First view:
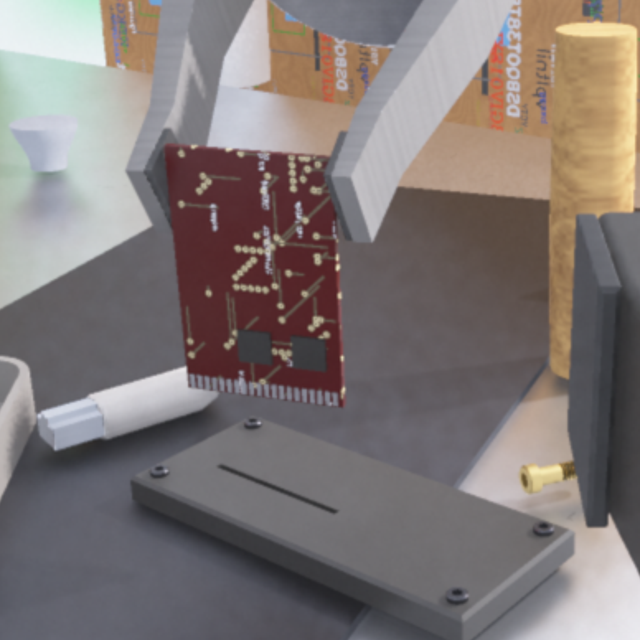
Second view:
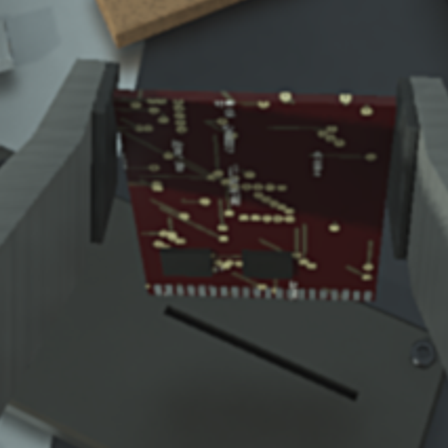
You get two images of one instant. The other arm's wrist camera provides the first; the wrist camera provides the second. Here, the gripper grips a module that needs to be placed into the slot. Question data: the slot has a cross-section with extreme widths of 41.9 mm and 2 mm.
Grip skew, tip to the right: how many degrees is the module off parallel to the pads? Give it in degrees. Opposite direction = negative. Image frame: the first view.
-3
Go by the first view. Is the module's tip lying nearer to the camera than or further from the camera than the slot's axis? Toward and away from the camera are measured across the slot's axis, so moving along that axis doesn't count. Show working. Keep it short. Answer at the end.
The first view: tip at (265, 396), slot at (275, 488)
The second view: tip at (261, 293), slot at (259, 351)
Let g be the gap along the axis, d the offset away from the first view's camera, and s the offset to the right in the first view
s ≈ -0.9 mm
In the first view it looks 22.7 mm out along the axis: 0.88 g + 0.48 d = 22.7
In the second view it looks 9.6 mm out along the axis: 0.33 g - 0.88 d - 0.34 s = 9.6
Solving: g = 26.2 mm, d = -0.7 mm
Answer: nearer
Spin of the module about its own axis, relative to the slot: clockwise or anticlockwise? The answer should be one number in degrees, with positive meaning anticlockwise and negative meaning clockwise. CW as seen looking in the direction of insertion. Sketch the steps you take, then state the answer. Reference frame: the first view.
Across its tip, its midline runs from (190, 386) to (343, 406)
Matched to the slot, that would run from (208, 374) to (327, 420)
So it's rolled about 21° anticlockwise
Answer: 21
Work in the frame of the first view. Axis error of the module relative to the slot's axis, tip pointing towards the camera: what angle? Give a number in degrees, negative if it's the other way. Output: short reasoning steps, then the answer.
If it were straight, the module would be seen about 65° from end-on
It's seen about 62° from end-on
Its back end leans 65 - 62 = 3° nearer to the camera, so its tip points further from the camera
Answer: -3
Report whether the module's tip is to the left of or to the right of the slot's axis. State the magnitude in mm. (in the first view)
0.9 mm left
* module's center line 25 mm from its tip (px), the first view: (258, 305)
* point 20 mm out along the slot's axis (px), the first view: (270, 417)
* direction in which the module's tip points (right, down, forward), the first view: [0.02, 0.91, 0.41]
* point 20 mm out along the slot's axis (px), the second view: (258, 312)
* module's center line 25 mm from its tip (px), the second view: (259, 227)
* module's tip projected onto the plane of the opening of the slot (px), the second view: (261, 346)
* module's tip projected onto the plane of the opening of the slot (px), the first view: (272, 489)
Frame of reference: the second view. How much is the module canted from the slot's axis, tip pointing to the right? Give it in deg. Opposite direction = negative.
1
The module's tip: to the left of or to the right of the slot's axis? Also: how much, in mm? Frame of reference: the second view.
0.5 mm right
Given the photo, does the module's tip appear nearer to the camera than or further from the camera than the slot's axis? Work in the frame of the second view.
further
